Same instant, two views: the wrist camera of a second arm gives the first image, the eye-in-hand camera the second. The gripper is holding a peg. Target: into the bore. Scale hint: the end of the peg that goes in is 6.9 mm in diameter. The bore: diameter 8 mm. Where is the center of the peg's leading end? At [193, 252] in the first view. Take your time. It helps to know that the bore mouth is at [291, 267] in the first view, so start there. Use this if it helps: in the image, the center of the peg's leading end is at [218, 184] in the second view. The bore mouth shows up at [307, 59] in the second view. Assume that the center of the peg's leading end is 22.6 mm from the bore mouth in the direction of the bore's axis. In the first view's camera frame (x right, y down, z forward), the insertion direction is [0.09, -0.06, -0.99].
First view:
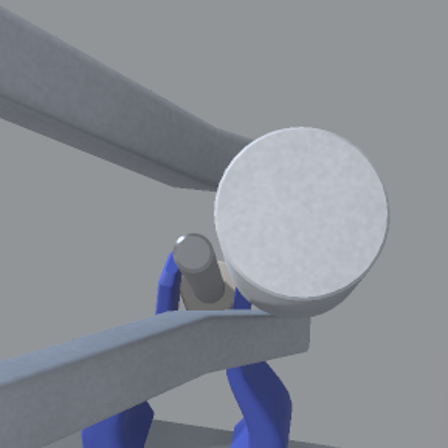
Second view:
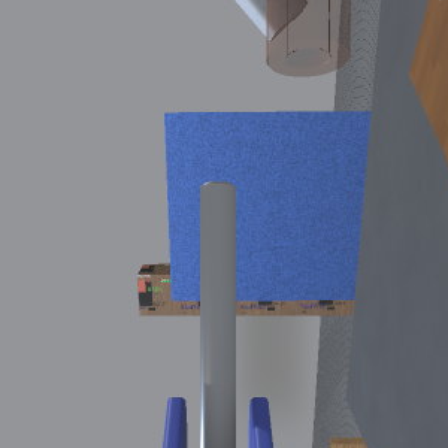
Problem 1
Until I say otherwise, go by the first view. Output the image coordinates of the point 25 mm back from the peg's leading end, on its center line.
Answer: [201, 271]

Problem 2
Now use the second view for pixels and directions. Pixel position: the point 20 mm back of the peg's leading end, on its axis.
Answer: [218, 288]

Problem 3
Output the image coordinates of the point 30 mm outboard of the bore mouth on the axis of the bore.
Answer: [306, 221]

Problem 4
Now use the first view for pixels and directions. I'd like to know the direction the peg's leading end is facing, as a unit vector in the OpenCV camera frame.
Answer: [0.09, -0.07, -0.99]

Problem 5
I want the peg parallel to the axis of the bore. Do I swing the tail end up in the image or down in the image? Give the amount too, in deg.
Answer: 0.8° up

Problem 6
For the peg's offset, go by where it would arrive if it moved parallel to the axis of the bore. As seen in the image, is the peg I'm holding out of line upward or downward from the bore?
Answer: upward

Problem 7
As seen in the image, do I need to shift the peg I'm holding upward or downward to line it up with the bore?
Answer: downward

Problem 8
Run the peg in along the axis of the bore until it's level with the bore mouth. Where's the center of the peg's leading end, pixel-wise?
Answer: [182, 233]

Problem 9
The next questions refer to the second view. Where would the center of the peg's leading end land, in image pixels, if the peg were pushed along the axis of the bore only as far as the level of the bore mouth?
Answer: [218, 65]

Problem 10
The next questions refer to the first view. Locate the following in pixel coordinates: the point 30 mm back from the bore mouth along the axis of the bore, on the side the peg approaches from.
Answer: [287, 287]

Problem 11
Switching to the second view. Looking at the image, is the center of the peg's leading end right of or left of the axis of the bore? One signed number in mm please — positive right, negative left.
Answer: -17

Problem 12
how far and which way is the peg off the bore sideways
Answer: 17 mm left
